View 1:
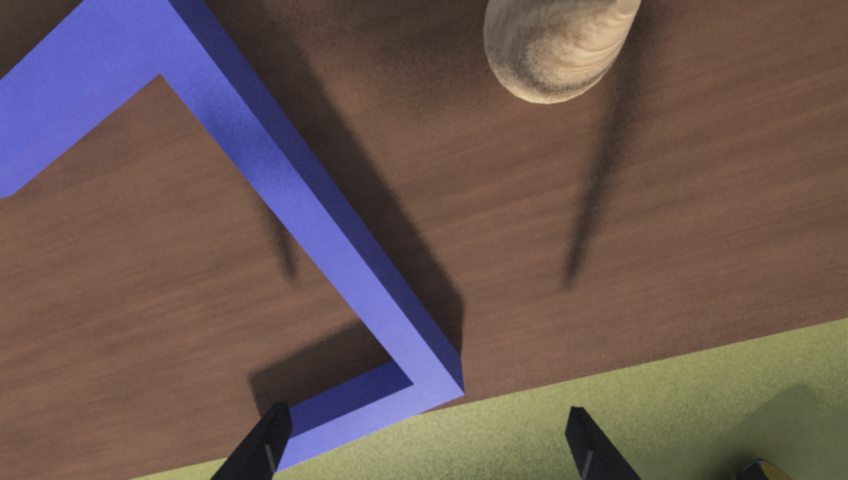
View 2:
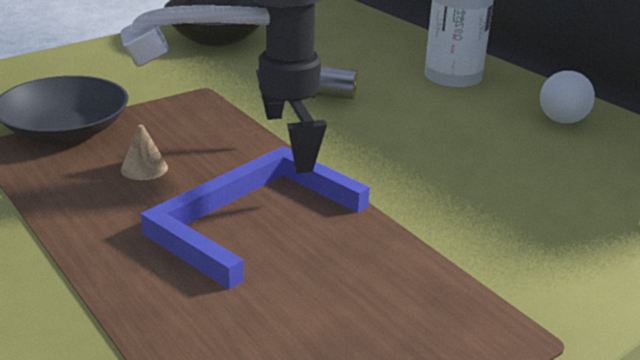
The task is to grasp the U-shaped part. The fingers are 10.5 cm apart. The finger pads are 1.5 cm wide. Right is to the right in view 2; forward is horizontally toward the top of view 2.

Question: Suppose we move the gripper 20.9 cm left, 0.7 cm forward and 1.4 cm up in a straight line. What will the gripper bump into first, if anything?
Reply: Nothing
